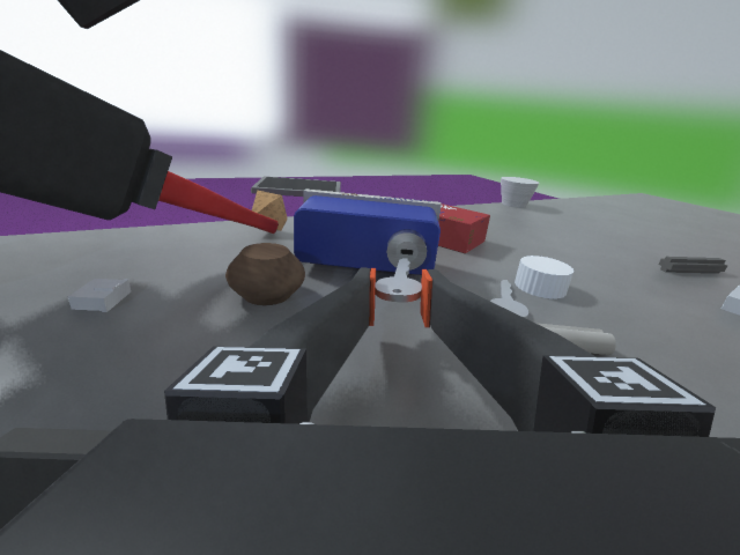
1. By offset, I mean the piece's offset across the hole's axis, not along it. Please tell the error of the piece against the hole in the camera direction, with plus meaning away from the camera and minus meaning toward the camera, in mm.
+1 mm

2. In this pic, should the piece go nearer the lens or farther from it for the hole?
Nearer

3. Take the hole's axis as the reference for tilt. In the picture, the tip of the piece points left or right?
right

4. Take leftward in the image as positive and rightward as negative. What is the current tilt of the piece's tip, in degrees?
-5°

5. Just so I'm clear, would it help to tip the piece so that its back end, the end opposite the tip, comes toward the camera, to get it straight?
No
